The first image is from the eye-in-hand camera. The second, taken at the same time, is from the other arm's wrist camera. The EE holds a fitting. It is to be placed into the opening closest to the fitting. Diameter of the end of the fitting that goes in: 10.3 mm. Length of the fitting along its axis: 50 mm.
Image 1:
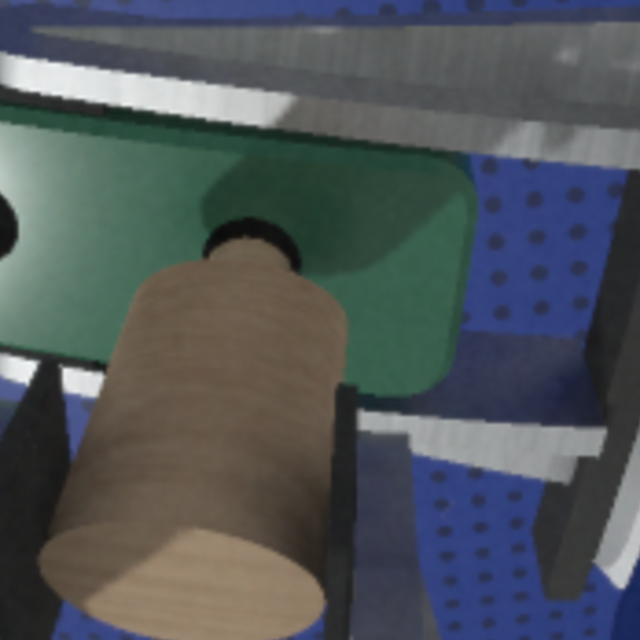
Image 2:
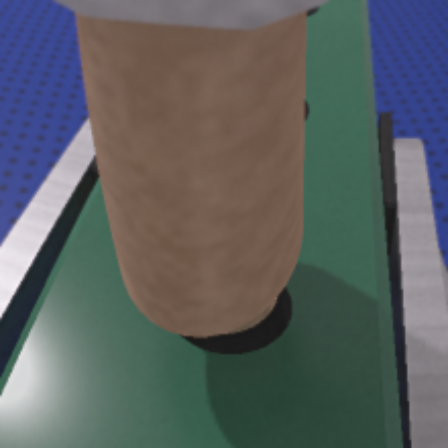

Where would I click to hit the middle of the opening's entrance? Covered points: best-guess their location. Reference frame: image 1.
x=251, y=261
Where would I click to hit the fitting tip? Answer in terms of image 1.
x=249, y=274
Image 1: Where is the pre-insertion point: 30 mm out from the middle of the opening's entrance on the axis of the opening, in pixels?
x=218, y=414
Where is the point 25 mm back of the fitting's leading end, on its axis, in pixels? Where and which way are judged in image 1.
x=220, y=401
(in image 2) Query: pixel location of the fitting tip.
x=221, y=292
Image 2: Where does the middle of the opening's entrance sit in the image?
x=229, y=305
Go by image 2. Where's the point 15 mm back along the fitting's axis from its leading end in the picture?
x=209, y=177
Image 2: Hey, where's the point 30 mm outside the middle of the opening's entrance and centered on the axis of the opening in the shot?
x=208, y=36
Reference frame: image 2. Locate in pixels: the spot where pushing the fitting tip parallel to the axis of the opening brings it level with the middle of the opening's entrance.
x=223, y=304
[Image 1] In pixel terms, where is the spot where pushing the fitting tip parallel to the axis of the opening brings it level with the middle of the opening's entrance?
x=251, y=265
